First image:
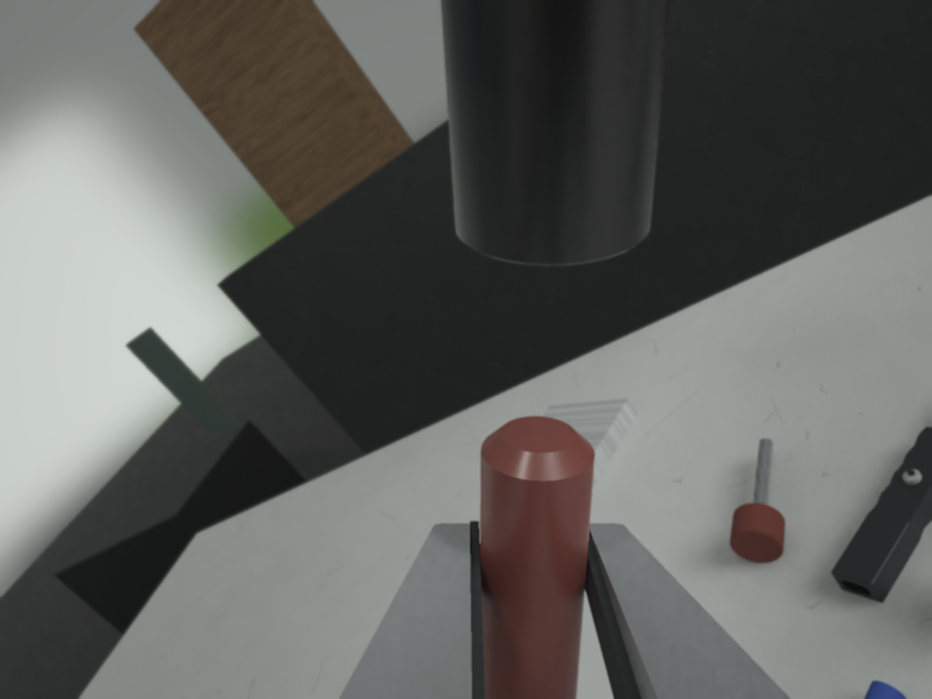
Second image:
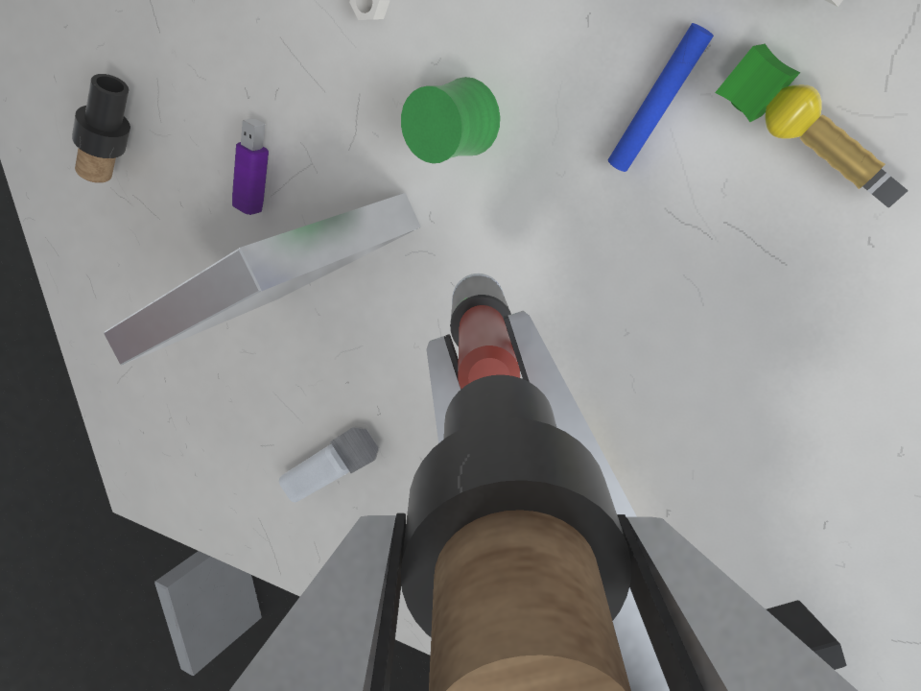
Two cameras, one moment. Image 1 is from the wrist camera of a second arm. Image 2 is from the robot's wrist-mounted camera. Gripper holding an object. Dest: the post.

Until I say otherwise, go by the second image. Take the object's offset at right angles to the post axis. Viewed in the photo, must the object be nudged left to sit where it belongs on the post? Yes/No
Yes

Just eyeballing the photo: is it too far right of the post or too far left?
It's too far right.

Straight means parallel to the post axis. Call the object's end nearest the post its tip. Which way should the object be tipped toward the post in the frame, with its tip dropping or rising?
dropping

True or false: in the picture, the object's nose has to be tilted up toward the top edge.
False

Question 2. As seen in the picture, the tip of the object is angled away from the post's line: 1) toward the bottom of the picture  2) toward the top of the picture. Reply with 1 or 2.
2

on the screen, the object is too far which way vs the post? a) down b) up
a
